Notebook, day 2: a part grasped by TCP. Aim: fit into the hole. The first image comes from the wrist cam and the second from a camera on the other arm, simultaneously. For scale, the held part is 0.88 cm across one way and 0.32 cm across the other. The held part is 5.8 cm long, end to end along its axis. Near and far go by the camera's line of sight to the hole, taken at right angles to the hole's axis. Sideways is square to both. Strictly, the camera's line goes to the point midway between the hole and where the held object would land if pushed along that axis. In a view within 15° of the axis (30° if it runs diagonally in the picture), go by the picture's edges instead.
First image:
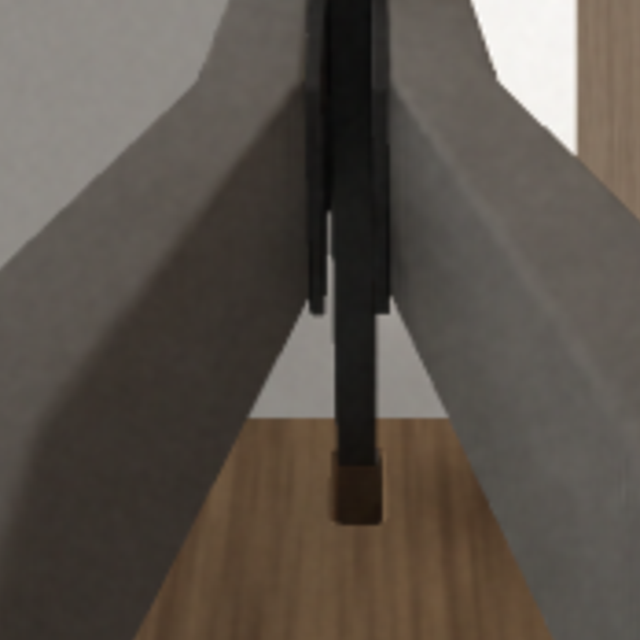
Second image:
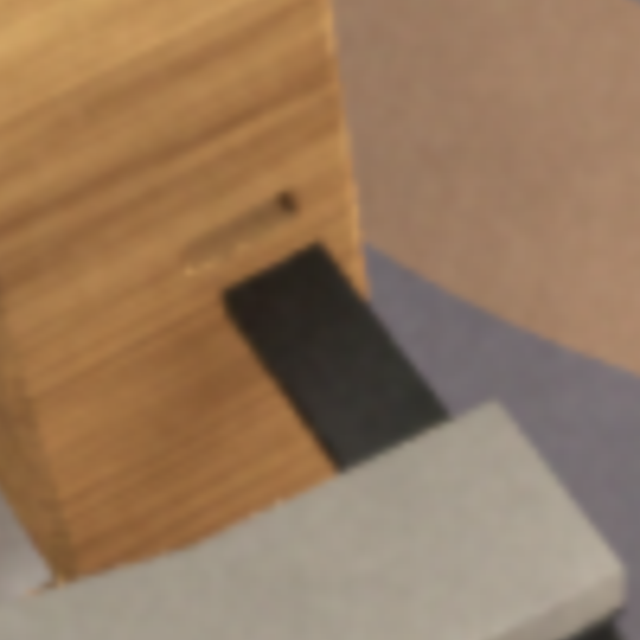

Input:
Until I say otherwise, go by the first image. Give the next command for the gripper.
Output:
It's lined up and straight, so push it straight in.

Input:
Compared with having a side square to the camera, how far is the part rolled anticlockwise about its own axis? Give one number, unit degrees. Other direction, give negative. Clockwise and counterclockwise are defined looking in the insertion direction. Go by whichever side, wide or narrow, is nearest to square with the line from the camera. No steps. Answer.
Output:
-1
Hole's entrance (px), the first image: [358, 484]
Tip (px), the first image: [357, 435]
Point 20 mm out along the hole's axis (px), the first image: [354, 267]
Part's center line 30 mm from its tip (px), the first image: [351, 92]
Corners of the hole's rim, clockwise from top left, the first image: [335, 449], [382, 449], [382, 521], [333, 521]
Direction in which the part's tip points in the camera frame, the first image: [0.03, 0.93, 0.37]
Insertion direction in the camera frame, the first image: [0.03, 0.93, 0.37]
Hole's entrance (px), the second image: [241, 232]
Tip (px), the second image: [271, 275]
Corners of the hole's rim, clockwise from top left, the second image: [184, 245], [292, 189], [297, 220], [190, 275]
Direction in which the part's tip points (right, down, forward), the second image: [-0.50, -0.65, 0.57]
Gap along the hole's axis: 4.8 mm
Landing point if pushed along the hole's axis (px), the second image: [240, 232]
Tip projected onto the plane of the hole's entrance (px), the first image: [358, 485]
